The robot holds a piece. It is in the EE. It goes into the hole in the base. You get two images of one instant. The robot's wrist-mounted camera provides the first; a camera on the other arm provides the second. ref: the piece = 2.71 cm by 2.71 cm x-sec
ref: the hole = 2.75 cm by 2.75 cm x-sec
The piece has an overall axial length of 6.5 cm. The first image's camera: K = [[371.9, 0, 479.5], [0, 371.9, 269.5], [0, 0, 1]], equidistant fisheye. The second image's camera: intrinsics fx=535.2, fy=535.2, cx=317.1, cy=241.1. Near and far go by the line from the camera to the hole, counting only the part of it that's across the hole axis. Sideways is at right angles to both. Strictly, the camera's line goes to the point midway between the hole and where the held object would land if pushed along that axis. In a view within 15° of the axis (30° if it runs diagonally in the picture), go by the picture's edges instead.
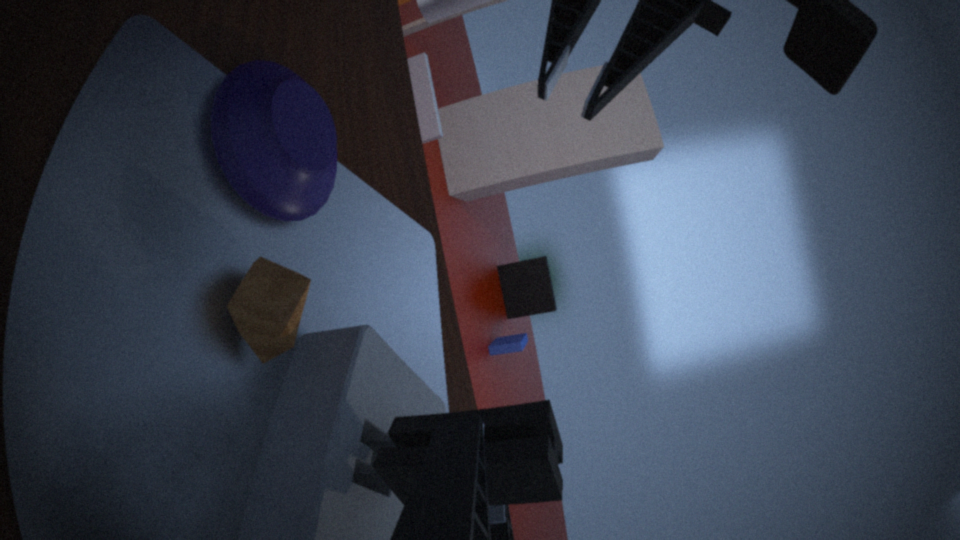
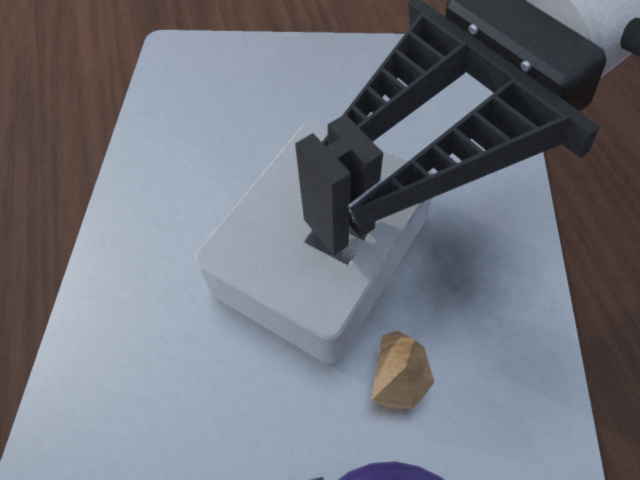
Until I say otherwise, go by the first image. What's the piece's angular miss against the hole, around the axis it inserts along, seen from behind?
22 degrees clockwise

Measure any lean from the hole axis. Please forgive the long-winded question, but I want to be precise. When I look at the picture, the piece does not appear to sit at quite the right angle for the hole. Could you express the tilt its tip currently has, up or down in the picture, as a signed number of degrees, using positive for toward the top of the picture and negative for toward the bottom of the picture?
-2°

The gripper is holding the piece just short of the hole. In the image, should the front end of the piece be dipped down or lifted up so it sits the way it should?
up
